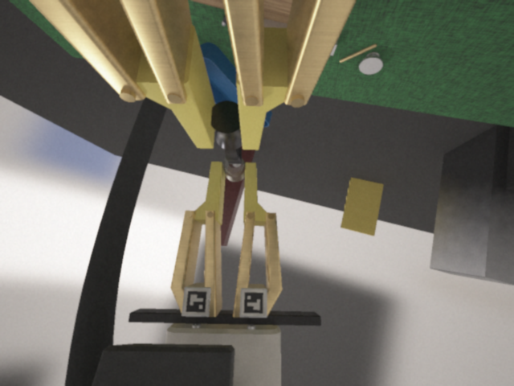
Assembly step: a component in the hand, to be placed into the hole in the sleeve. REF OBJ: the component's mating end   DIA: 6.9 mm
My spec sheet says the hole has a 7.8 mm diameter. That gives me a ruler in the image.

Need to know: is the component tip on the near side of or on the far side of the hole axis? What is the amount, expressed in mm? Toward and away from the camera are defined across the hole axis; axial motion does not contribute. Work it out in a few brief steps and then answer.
Tip at (236, 163), hole at (233, 163)
Gap along the axis ≈ 0.8 mm
Pushed straight in, it lands at (236, 163)
Its miss has a component of 1.0 px to the near side
Scale that way ≈ 1.23 px/mm
Offset = 1.0 / 1.23 = 0.8 mm
=> near side, 0.8 mm
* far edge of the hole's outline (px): (232, 158)
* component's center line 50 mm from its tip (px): (230, 131)
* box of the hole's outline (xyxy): [228, 158, 238, 167]
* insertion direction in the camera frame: [-0.02, 0.21, 0.98]
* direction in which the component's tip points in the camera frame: [-0.02, 0.21, 0.98]
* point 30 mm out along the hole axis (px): (229, 147)
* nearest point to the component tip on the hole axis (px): (233, 162)
